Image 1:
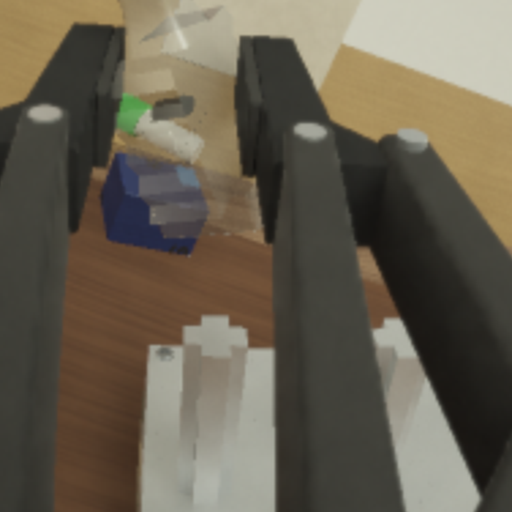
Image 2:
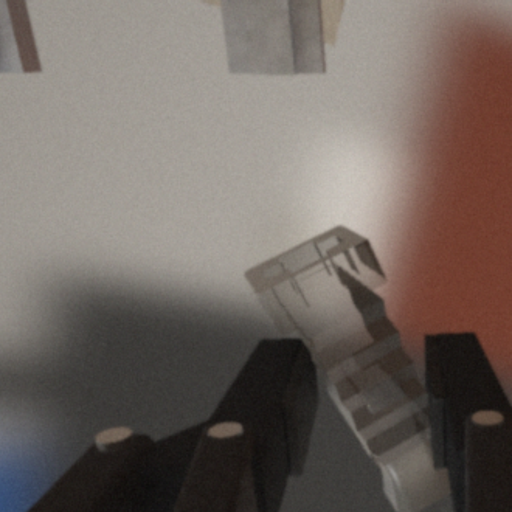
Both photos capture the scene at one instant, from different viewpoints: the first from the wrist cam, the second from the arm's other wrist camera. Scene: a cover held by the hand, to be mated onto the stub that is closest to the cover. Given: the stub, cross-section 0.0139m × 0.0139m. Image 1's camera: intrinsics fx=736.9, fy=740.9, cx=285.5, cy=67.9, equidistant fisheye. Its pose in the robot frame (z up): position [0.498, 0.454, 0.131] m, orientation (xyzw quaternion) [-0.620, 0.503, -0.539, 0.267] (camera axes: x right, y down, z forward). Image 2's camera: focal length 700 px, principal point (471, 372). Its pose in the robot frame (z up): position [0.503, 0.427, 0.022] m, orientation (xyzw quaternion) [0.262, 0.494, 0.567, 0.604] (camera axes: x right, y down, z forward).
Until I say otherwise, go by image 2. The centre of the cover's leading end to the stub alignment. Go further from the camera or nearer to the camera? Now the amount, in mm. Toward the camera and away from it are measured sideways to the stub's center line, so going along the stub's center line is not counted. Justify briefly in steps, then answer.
Image 2: leading end at (302, 256), stub at (279, 73)
Image 1: leading end at (224, 206), stub at (215, 335)
Let g be the gap along the axis, d the offset away from image 2's camera, and s the offset to the right in image 2
s ≈ 0.8 mm
In image 2 it looks 30.5 mm out along the axis: 1.0 g - 0.03 d = 30.5
In image 1 it looks 26.5 mm out along the axis: 0.76 g + 0.65 d + 0.03 s = 26.5
Solving: g = 30.6 mm, d = 4.9 mm
Answer: 4.9 mm nearer

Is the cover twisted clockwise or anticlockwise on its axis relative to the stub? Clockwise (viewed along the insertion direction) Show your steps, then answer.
Across its leading end, its midline runs from (248, 283) to (354, 230)
Matched to the stub, that would run from (249, 278) to (356, 234)
So it's rolled about 18° clockwise
Answer: clockwise

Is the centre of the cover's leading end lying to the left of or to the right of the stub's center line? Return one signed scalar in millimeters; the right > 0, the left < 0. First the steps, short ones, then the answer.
Leading end at (302, 256), stub at (279, 73)
Gap along the axis ≈ 30.7 mm
Pushed straight on, it lands at (284, 72)
Its miss has a component of 5.2 px to the right
Scale that way ≈ 6.48 px/mm
Offset = 5.2 / 6.48 = 0.8 mm
Answer: 0.8

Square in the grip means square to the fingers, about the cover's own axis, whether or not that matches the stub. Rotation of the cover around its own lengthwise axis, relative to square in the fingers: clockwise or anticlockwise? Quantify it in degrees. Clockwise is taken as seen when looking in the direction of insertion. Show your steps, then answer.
Across its leading end, its midline runs from (248, 283) to (354, 230)
Square in the fingers, that would run from (249, 278) to (356, 234)
So it's rolled about 19° clockwise
Answer: 19° clockwise

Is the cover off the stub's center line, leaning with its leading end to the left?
yes

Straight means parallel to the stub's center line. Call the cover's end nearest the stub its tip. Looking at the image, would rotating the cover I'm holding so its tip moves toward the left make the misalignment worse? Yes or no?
Yes

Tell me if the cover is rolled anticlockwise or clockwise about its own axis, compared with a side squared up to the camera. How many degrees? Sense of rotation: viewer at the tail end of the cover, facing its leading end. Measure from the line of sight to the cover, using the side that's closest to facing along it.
5° clockwise
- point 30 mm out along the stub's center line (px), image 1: (225, 221)
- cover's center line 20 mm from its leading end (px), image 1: (194, 120)
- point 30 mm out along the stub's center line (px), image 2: (298, 260)
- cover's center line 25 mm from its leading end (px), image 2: (361, 370)
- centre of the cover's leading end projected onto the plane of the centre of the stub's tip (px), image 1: (214, 321)

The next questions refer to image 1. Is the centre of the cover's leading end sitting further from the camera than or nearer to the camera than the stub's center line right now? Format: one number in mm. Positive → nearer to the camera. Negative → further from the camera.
-5.0

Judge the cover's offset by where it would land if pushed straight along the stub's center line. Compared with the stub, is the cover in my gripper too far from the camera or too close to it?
It's too far from the camera.
